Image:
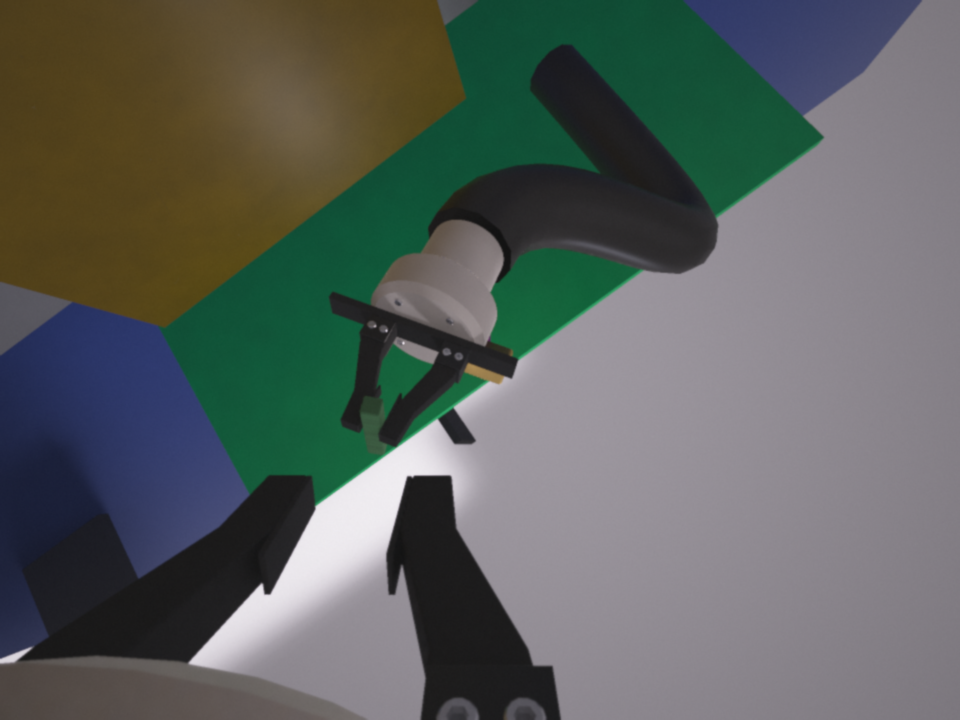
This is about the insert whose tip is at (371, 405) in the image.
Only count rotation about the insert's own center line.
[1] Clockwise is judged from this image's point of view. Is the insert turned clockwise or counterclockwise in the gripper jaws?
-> Counterclockwise
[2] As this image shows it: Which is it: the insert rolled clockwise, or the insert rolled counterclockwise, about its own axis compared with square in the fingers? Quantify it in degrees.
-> Counterclockwise, 13°
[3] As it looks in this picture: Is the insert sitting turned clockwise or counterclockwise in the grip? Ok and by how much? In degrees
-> Counterclockwise, 13°
